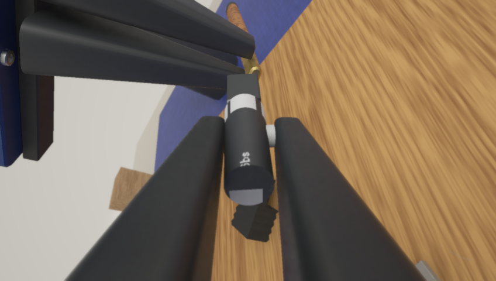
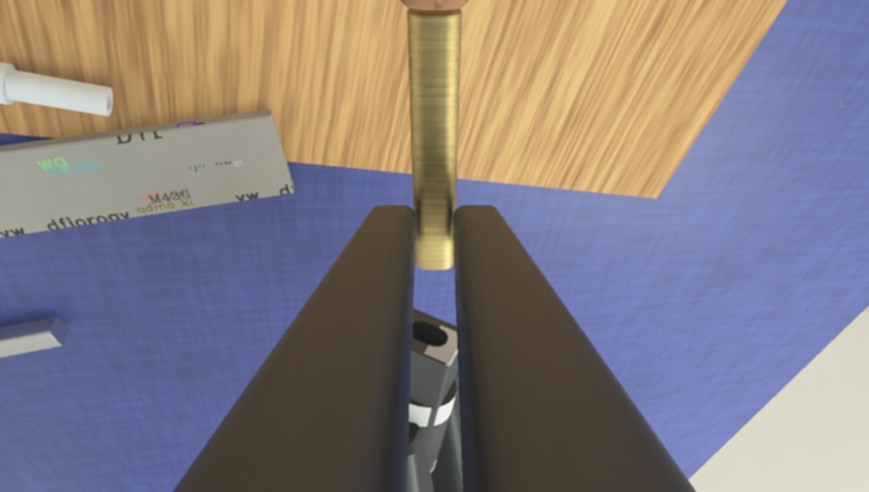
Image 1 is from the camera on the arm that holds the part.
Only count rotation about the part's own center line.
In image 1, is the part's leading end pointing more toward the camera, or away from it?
away
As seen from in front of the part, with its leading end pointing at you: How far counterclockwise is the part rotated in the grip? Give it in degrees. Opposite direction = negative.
-2.3
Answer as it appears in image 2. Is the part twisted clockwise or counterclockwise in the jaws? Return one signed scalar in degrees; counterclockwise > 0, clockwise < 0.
-2.3
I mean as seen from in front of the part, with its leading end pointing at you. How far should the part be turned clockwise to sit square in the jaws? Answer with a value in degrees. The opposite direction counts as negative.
-2.3
